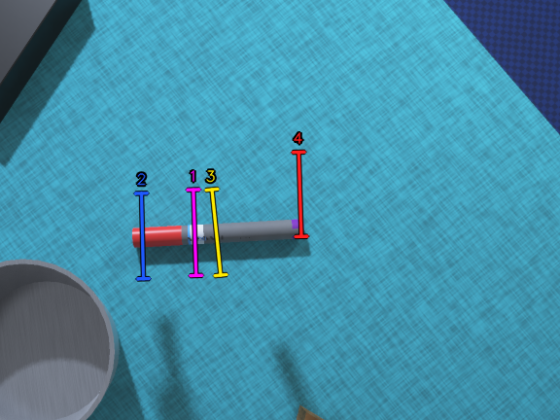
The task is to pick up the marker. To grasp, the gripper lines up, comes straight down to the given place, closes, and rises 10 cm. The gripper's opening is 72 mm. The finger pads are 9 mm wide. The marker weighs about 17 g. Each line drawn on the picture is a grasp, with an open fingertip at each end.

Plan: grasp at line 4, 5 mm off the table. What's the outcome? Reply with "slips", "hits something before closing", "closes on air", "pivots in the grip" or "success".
hits something before closing
